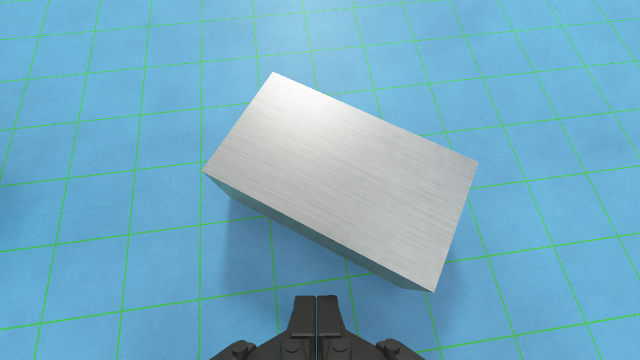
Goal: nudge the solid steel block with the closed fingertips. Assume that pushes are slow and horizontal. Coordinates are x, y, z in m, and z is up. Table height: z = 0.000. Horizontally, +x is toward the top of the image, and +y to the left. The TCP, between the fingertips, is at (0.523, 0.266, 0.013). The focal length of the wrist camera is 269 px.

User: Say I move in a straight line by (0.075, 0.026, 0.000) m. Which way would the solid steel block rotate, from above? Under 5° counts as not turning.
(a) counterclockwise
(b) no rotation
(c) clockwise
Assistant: c

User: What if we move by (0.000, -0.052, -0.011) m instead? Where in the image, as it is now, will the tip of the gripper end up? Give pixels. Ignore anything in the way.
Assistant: (435, 306)

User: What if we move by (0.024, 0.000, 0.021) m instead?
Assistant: (316, 240)

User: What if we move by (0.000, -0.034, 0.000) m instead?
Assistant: (400, 309)

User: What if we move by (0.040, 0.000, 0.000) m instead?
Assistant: (316, 210)
